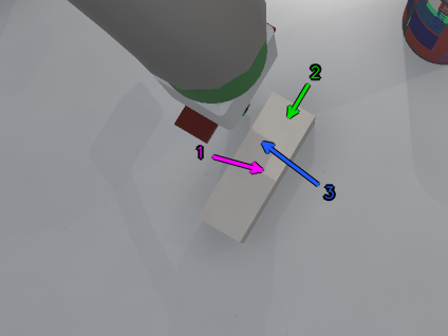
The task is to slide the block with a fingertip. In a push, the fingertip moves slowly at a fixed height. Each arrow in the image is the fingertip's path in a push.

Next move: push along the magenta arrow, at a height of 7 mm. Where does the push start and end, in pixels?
From (214, 157) to (260, 169)

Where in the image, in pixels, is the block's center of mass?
(258, 169)

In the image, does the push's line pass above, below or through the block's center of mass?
Through it

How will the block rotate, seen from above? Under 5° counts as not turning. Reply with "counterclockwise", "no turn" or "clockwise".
no turn
